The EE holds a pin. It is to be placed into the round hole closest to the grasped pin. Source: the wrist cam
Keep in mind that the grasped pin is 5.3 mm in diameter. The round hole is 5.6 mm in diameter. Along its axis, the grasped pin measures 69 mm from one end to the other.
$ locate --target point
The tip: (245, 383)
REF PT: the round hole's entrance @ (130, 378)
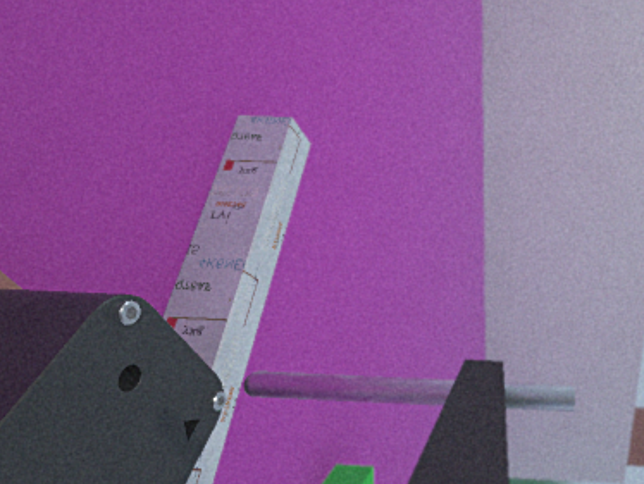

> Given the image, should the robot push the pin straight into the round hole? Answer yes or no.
Yes. It's lined up and straight, so slide it straight in.
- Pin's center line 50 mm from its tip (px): (481, 394)
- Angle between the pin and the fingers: 90 degrees
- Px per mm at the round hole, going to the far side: 3.9
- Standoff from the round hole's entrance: 24.8 mm
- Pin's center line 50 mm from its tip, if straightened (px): (481, 394)
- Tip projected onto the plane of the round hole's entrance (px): (130, 378)
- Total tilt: 0 degrees
